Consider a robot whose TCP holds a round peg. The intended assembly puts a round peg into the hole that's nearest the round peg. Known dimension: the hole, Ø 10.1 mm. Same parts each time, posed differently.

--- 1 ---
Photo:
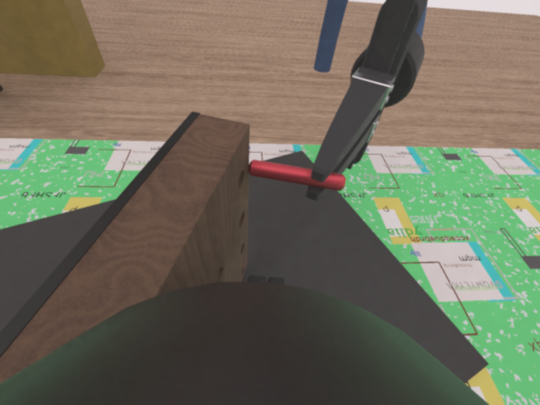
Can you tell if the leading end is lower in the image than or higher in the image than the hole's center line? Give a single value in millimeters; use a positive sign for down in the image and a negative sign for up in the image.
-7
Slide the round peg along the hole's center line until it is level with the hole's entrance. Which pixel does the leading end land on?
(247, 166)

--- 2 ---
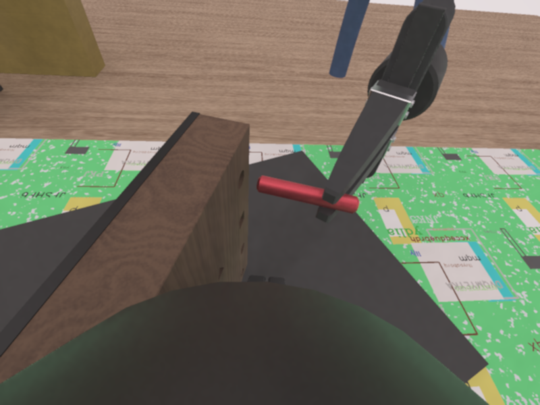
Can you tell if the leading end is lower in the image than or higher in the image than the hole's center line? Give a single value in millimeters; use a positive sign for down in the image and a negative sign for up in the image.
0
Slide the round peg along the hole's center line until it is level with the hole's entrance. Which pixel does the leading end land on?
(241, 179)

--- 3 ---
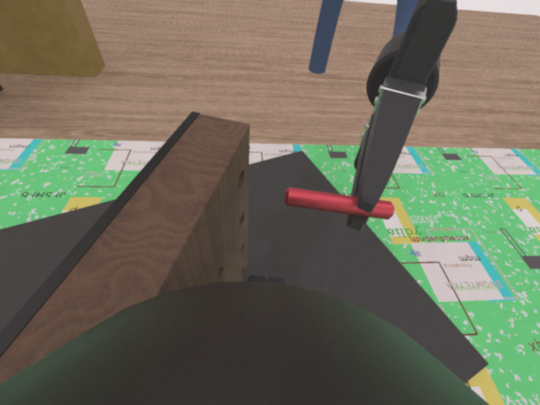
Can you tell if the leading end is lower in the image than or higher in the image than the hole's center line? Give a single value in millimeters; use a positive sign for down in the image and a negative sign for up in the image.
3
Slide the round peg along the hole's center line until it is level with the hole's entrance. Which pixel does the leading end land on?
(236, 185)

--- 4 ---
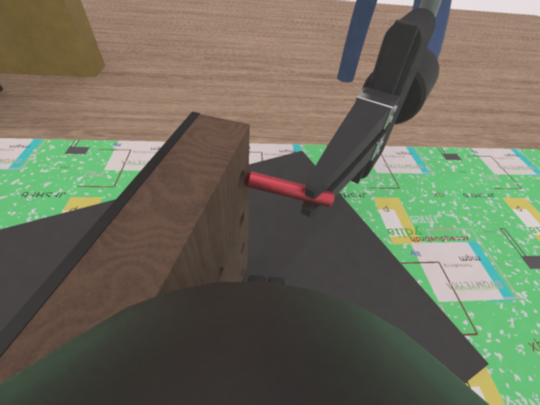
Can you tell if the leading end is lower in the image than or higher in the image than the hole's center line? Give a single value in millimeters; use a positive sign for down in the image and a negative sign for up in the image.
-1
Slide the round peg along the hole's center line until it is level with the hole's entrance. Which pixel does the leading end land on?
(244, 178)

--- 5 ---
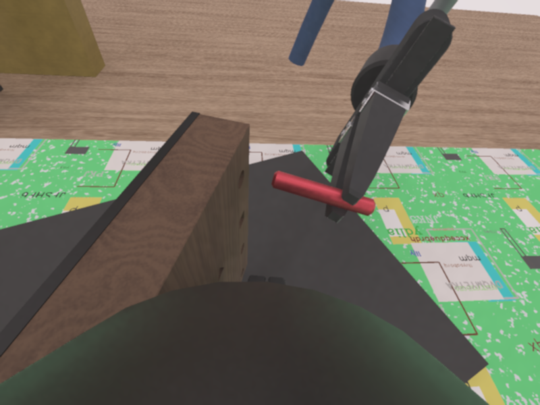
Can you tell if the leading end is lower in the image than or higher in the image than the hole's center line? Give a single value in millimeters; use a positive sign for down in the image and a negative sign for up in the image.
-4
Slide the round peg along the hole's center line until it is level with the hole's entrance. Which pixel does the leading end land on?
(241, 171)

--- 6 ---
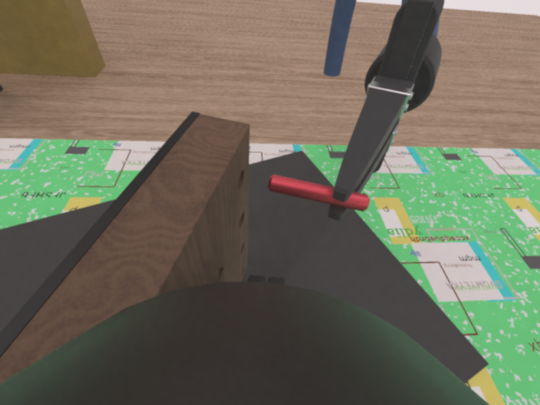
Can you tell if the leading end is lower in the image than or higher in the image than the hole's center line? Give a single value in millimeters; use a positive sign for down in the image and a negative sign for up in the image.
-2
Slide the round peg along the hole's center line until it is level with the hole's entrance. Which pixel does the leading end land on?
(242, 176)

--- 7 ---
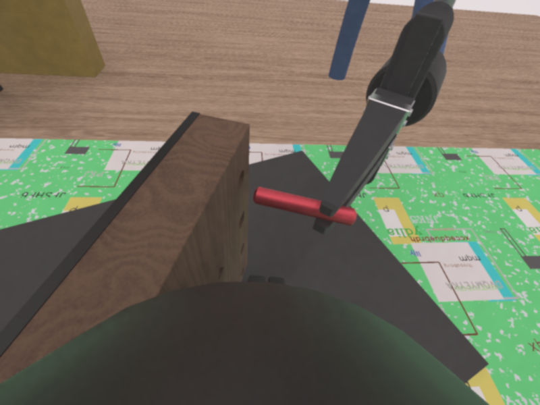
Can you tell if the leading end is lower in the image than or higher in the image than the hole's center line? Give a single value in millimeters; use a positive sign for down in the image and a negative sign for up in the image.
6
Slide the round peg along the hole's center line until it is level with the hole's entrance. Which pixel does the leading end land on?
(238, 190)

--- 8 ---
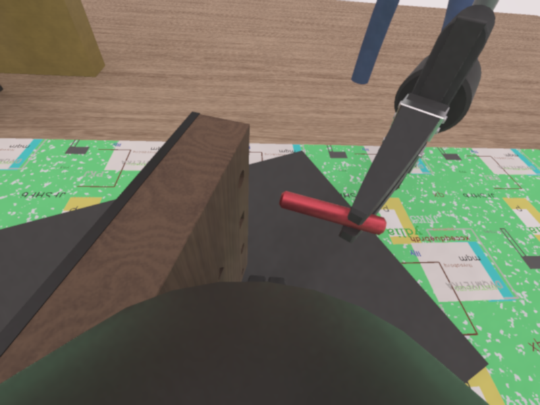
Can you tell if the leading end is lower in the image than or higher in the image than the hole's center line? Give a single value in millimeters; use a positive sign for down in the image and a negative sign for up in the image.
5
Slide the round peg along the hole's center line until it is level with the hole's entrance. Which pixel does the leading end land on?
(238, 188)
